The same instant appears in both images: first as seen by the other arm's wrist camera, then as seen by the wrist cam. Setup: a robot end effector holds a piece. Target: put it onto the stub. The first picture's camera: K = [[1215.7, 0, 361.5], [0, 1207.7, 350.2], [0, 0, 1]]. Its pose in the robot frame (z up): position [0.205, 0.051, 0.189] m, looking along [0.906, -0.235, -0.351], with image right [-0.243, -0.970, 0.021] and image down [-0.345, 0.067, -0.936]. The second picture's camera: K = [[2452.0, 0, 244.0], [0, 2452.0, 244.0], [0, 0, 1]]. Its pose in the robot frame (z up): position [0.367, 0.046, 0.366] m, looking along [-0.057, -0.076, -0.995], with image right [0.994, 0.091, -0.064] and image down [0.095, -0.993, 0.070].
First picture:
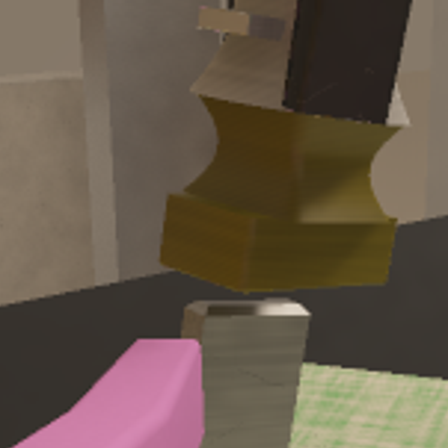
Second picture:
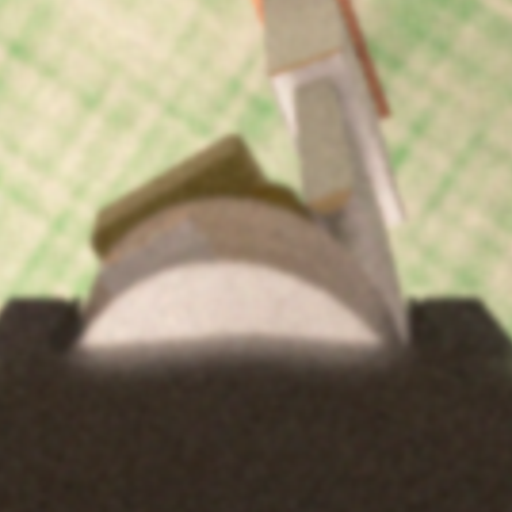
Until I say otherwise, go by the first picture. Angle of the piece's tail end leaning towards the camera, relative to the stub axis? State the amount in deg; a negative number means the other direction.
0
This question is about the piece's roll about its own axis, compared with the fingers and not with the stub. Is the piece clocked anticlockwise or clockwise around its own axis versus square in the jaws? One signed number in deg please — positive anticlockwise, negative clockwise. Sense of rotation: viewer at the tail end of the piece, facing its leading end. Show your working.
Across its leading end, its midline runs from x=235, y=260 to x=321, y=288
Square in the fingers, that would run from x=261, y=261 to x=293, y=287
So it's rolled about 31° anticlockwise
So: 31
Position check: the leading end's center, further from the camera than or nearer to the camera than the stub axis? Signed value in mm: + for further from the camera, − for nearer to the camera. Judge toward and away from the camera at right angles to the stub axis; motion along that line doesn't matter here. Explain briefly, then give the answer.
The first picture: leading end at x=276, y=274, stub at x=250, y=302
The second picture: leading end at x=244, y=301, stub at x=361, y=285
Let g be the gap along the axis, d the offset away from the first picture's camera, and s the offset to the right in the first picture
s ≈ 3.0 mm
In the first picture it looks 4.2 mm out along the axis: 0.98 g + 0.21 d = 4.2
In the second picture it looks -10.8 mm across the axis (right is positive): 0.89 d - 0.46 s = -10.8
Solving: g = 6.6 mm, d = -10.6 mm
So: -10.6
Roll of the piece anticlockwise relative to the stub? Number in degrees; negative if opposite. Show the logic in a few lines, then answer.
Across its leading end, its midline runs from x=235, y=260 to x=321, y=288
Matched to the stub, that would run from x=243, y=260 to x=313, y=288
So it's rolled about 10° anticlockwise
So: 10
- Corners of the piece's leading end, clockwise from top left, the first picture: x=154, y=263, x=305, y=258, x=389, y=284, x=241, y=293
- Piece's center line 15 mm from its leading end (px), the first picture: x=294, y=160
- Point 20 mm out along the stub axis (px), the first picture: x=270, y=160
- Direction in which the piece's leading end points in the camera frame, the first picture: [-0.16, 0.96, 0.23]
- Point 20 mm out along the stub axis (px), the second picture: x=372, y=345
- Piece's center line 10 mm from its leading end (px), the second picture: x=244, y=331
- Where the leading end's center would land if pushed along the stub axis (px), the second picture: x=244, y=283
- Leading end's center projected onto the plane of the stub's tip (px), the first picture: x=269, y=322
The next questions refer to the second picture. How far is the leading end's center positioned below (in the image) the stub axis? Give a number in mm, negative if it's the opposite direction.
-0.2
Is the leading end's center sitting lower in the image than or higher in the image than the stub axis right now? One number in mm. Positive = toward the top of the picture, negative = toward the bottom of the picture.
0.2
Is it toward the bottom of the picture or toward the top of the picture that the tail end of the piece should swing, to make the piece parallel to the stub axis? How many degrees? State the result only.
0 deg
